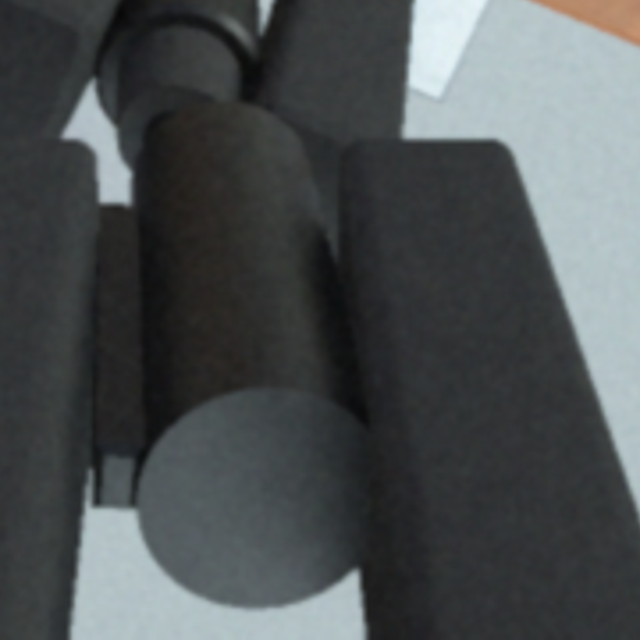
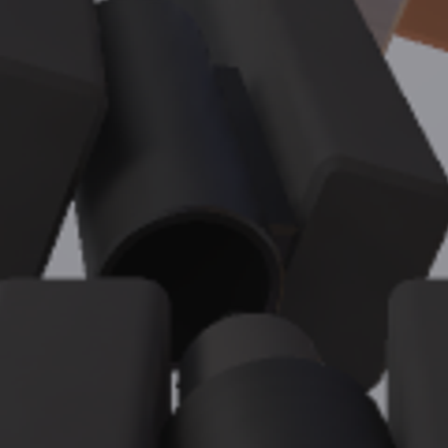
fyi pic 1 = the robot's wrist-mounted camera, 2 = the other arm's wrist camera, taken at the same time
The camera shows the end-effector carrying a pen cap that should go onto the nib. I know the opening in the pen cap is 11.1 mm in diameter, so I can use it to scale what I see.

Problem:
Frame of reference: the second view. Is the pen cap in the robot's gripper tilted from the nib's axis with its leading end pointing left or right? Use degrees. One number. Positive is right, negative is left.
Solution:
1
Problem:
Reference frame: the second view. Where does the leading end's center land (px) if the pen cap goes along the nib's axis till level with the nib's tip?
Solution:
(191, 306)
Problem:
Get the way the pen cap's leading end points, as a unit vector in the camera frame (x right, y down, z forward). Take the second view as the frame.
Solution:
[0.19, 0.36, -0.91]
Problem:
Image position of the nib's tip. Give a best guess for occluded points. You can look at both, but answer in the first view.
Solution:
(173, 179)
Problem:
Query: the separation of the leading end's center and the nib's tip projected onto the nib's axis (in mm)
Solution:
1.9
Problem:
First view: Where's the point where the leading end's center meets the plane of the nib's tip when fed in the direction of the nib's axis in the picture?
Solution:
(221, 169)
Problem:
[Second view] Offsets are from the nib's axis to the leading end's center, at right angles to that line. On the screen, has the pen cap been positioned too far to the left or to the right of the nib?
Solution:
It has been positioned too far to the left.
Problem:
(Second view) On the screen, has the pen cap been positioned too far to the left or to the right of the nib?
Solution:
It has been positioned too far to the left.
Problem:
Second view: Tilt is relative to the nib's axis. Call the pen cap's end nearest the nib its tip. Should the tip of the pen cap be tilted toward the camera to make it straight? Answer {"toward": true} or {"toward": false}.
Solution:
{"toward": true}
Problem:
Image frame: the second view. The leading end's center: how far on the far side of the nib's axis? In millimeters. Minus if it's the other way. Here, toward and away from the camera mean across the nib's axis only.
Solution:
-2.6
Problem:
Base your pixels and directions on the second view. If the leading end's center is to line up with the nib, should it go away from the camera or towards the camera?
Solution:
away
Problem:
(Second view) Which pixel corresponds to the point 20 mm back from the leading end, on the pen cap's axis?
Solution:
(151, 144)
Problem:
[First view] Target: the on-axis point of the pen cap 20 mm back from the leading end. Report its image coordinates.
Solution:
(242, 343)
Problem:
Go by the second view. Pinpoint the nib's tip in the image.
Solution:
(236, 330)
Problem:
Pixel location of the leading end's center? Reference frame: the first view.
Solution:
(221, 183)
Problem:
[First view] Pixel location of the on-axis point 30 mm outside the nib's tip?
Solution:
(158, 476)
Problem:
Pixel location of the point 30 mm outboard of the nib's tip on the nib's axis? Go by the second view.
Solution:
(186, 144)
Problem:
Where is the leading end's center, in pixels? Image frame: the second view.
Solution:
(188, 292)
